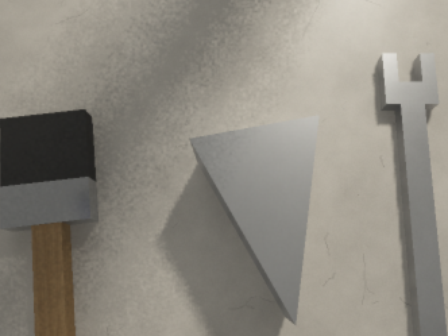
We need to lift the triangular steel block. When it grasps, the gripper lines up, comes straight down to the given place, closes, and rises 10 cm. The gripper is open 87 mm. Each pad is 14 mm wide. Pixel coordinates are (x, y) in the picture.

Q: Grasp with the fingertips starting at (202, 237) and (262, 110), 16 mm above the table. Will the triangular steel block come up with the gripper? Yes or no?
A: No
